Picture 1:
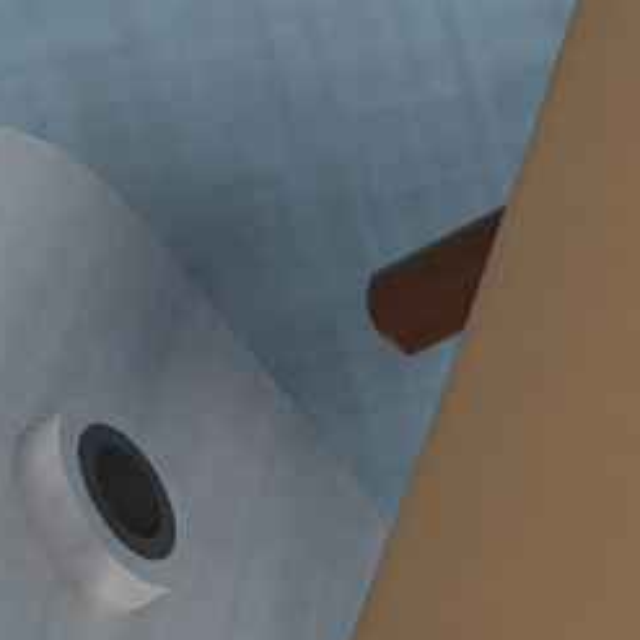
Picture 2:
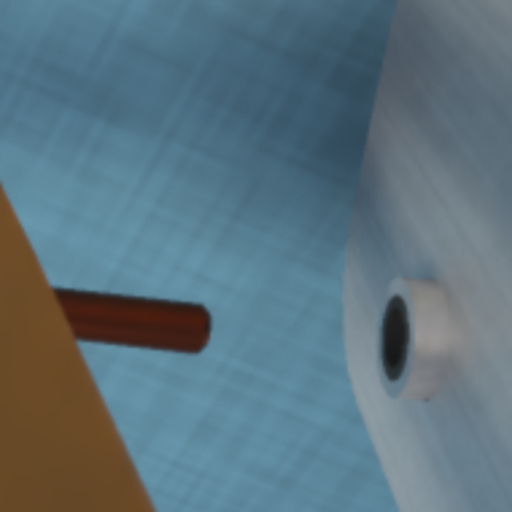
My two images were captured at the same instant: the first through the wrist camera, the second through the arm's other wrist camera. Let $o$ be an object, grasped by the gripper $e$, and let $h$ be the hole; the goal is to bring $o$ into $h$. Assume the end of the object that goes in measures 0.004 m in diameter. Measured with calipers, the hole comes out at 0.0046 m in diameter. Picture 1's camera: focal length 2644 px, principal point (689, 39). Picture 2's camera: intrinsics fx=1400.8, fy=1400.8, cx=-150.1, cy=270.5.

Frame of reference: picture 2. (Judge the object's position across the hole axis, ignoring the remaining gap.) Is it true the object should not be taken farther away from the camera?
Yes

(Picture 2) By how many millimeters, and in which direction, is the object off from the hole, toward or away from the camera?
1 mm away from the camera

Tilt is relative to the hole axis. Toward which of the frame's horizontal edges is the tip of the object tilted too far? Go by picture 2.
Toward the bottom edge

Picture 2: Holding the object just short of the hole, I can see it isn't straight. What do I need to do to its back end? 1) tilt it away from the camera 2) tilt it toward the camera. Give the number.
1
